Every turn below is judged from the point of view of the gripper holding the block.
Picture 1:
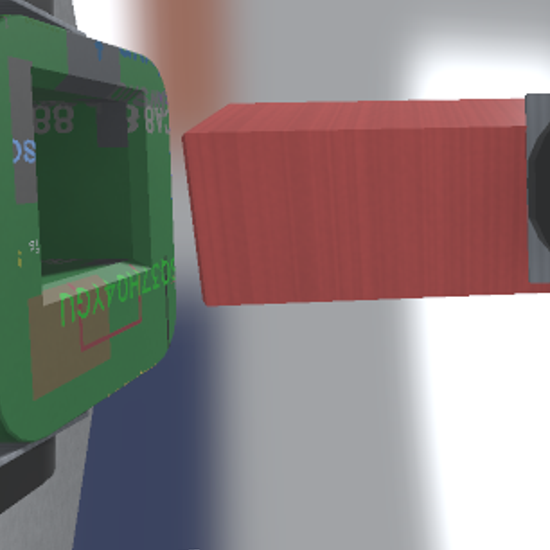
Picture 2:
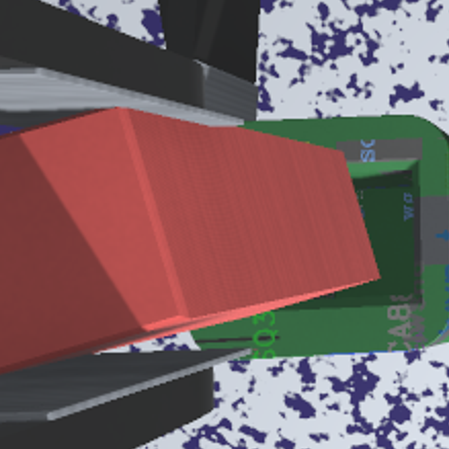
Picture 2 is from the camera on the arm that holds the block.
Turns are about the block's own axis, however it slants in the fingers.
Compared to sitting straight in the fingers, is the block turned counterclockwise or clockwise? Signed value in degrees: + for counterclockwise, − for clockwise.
14
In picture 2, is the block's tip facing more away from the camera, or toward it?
away
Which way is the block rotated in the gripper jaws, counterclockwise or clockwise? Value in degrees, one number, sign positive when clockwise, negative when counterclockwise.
-14
